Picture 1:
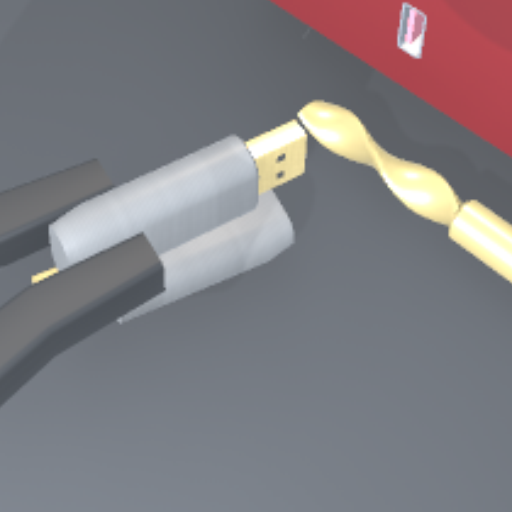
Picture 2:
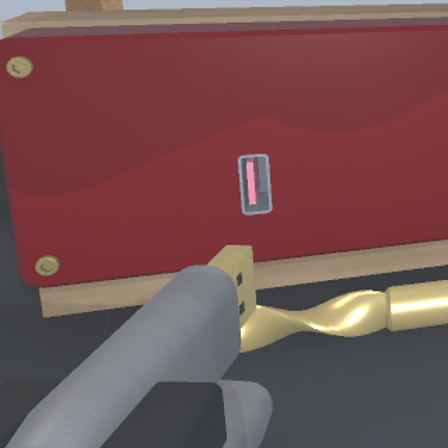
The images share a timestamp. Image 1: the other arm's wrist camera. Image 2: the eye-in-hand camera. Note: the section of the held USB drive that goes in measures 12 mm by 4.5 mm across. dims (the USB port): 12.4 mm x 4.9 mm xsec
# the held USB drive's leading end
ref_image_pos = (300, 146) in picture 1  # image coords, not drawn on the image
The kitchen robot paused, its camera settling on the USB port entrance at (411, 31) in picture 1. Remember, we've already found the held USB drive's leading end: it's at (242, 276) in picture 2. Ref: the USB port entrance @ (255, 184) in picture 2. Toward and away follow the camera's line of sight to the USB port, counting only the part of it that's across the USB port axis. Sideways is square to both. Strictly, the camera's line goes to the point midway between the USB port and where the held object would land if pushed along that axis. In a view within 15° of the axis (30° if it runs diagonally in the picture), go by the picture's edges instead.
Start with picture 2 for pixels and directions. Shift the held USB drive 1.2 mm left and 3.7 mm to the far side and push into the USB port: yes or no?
No. That move goes the wrong way. Swing the held USB drive's rear end 18 deg right and 5 deg to the near side, pivoting on its tip. Move the held USB drive 1.2 mm left and 3.7 mm to the near side. Then push it straight in.
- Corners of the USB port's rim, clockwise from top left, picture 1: (405, 4), (424, 16), (417, 57), (399, 45)
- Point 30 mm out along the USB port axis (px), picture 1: (318, 116)
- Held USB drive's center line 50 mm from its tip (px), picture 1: (60, 258)
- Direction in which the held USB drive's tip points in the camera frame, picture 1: [0.85, -0.34, 0.40]
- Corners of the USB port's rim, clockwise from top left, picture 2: (240, 158), (265, 156), (269, 210), (245, 212)
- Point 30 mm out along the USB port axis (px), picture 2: (242, 242)
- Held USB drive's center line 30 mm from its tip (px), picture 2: (144, 386)
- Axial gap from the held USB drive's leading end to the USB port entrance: 35.6 mm
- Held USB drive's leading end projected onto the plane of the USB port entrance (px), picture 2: (257, 201)
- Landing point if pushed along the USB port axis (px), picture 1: (410, 44)
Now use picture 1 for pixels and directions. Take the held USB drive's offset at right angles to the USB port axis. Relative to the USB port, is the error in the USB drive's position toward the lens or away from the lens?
Away from the lens
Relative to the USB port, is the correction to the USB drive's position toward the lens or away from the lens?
Toward the lens
